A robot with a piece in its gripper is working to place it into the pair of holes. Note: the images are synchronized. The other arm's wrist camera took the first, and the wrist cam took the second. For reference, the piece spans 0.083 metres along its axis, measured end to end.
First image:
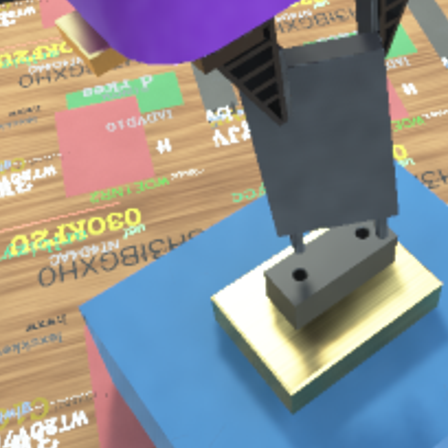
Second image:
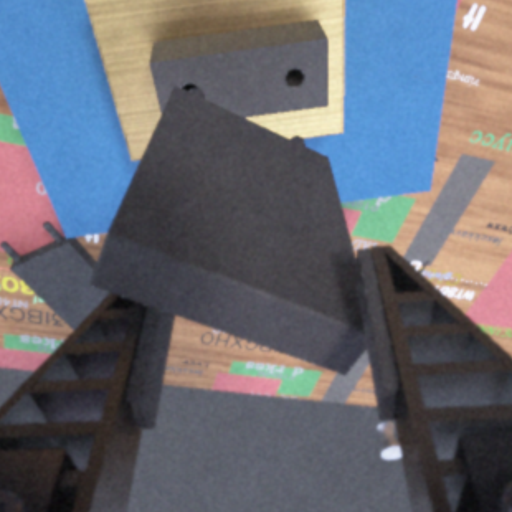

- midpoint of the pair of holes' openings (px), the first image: (331, 253)
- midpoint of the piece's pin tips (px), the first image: (341, 242)
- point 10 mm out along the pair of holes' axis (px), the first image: (332, 237)
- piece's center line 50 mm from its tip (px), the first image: (322, 140)
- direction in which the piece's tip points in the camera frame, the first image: [0.15, 0.68, 0.72]
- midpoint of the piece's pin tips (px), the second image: (247, 120)
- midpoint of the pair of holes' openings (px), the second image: (242, 85)
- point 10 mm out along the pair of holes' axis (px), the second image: (244, 100)
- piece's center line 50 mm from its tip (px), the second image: (243, 205)
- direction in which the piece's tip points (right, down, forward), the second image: [0.01, -0.59, 0.81]
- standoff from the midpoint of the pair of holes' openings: 12 mm
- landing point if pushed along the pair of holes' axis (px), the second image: (245, 102)
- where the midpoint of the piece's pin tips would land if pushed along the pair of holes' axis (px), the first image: (340, 261)

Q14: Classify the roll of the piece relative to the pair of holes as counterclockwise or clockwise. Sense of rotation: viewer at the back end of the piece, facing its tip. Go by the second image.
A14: clockwise

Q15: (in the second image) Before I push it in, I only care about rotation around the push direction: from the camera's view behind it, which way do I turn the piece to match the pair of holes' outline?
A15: Counterclockwise

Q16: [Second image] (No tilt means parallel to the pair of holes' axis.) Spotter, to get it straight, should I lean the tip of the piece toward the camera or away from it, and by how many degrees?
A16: Toward the camera, 7°

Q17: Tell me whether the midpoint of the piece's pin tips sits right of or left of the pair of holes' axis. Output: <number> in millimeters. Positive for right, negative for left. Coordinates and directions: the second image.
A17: 0

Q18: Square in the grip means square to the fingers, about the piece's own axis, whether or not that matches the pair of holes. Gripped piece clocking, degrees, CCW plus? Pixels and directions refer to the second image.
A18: -31°

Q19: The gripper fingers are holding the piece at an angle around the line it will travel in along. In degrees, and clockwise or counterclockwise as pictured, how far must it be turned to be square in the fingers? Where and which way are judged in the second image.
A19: 31 degrees, counterclockwise

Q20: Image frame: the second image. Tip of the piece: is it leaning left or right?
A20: Right.

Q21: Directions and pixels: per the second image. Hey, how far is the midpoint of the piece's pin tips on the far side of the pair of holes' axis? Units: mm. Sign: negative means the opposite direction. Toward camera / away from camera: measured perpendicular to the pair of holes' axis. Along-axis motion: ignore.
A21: 5
